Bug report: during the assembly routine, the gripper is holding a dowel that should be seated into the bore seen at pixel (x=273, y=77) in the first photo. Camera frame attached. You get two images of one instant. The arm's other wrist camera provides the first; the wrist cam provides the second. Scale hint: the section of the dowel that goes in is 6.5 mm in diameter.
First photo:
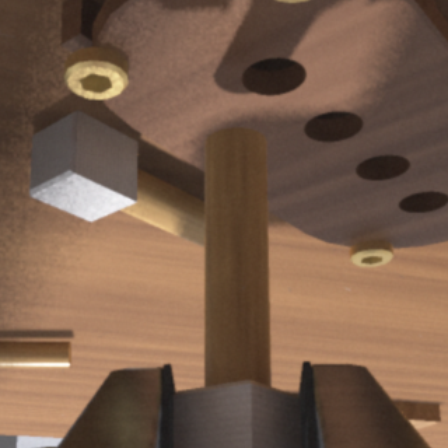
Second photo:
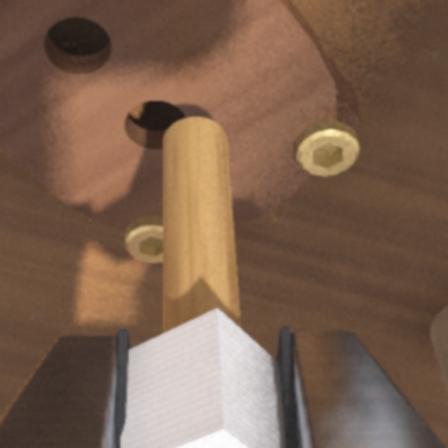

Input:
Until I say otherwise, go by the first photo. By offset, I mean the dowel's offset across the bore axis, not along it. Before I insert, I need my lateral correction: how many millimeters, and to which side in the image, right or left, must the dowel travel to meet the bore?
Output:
4.2 mm, right
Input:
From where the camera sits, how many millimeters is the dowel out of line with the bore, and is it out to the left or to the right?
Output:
4.2 mm, to the left
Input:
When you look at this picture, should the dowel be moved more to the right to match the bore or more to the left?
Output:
right
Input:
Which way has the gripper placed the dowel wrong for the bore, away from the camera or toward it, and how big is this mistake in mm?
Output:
Away from the camera, 2.5 mm.
